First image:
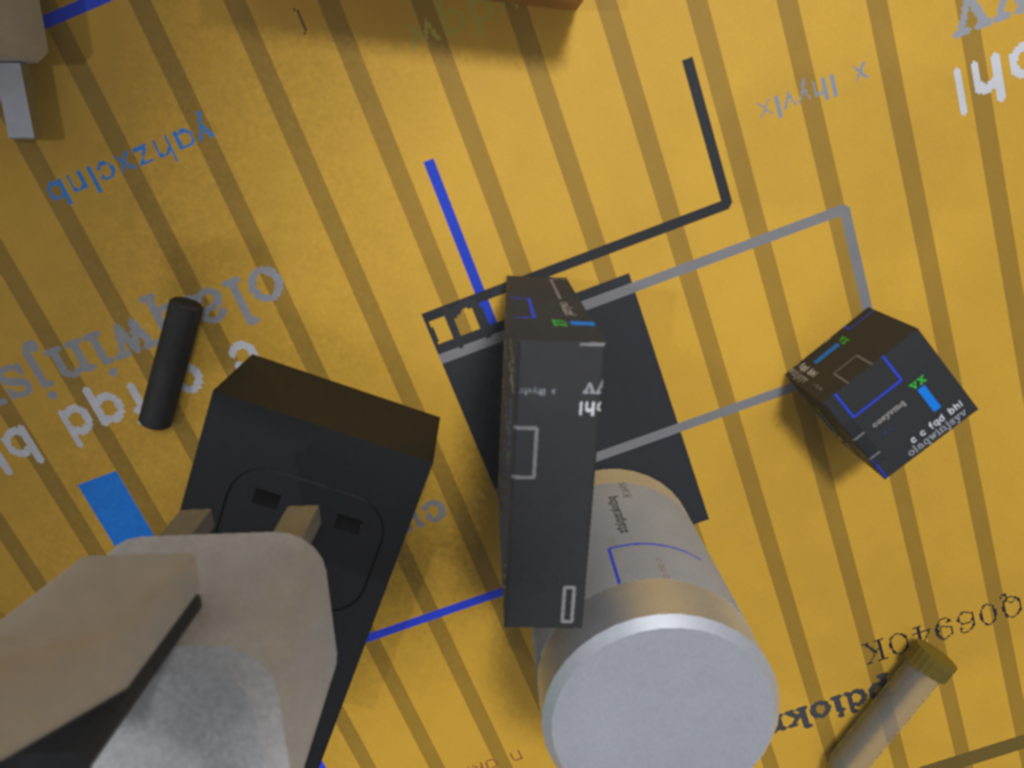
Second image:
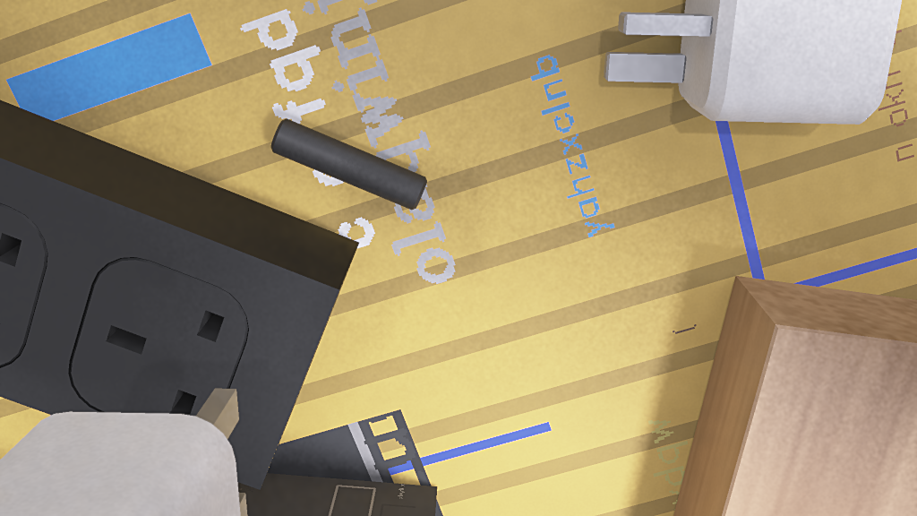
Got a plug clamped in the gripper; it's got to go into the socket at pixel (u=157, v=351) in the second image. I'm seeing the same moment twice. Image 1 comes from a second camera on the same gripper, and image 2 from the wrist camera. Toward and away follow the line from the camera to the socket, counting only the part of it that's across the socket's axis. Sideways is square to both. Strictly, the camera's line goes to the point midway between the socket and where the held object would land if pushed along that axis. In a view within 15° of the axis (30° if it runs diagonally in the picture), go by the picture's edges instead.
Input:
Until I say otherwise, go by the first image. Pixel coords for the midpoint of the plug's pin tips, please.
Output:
(258, 555)

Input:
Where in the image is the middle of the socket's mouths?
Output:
(297, 542)

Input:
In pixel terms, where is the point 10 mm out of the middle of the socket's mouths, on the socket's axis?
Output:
(288, 562)

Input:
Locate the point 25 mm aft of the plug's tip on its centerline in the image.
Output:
(215, 630)

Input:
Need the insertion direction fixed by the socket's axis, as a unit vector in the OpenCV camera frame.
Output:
[-0.04, -0.30, 0.95]

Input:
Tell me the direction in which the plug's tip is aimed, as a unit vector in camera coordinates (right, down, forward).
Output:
[-0.01, -0.32, 0.95]

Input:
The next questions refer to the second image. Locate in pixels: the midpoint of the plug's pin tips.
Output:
(183, 454)

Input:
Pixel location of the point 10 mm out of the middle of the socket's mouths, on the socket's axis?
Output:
(141, 371)

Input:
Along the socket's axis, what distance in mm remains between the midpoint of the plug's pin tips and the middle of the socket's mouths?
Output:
38 mm

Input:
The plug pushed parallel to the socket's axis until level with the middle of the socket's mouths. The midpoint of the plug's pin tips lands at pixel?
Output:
(237, 363)

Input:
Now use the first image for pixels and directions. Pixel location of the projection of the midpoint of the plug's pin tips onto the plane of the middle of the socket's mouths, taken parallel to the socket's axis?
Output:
(300, 478)

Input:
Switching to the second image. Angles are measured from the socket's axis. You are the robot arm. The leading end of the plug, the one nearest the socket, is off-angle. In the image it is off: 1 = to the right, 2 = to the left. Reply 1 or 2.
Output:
1

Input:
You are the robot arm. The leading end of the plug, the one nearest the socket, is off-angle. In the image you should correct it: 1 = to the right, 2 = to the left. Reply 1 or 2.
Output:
2

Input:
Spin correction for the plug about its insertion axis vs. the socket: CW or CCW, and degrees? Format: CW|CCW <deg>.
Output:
CW 23

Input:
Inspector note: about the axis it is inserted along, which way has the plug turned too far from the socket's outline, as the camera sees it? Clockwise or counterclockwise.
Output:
counterclockwise

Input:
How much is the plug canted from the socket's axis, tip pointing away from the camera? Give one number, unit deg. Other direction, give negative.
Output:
1

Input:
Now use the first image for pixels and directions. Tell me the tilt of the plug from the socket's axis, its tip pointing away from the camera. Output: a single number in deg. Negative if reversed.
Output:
-2

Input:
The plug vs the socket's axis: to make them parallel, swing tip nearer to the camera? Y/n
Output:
no
